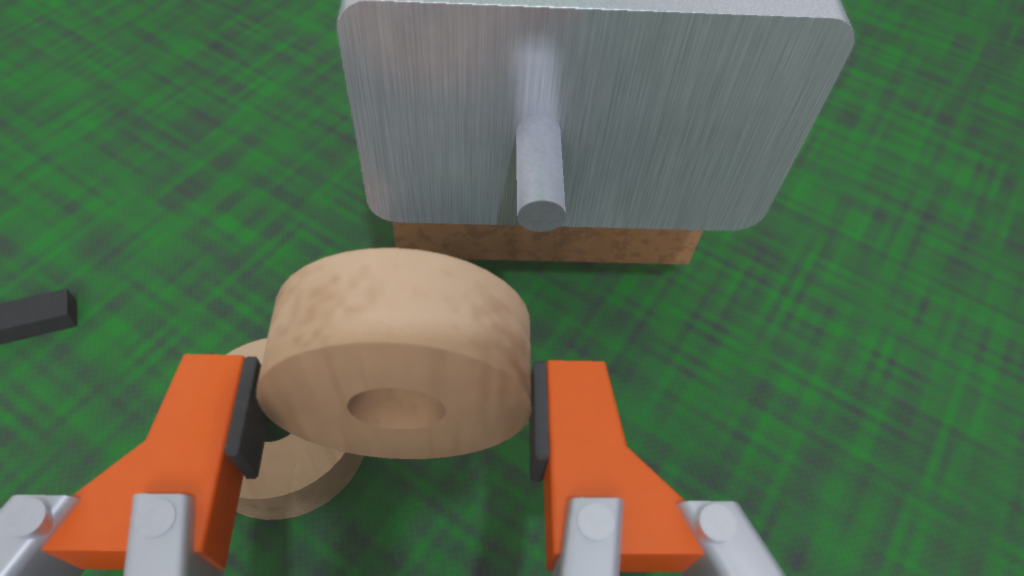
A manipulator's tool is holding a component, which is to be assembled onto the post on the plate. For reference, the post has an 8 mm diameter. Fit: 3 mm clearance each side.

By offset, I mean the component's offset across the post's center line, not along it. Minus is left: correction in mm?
21.3 mm

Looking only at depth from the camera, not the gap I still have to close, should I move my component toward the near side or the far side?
Toward the near side.

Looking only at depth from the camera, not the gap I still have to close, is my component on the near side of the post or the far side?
It's on the far side.
